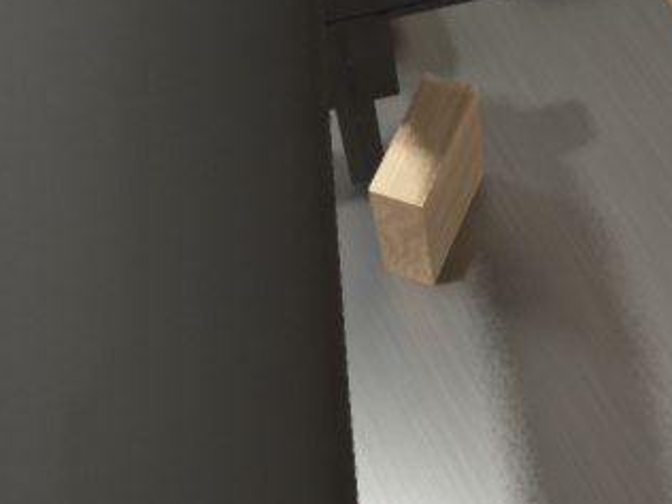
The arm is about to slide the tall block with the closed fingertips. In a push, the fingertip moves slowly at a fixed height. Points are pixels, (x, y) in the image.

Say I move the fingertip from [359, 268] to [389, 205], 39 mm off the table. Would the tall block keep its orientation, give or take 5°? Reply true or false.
false
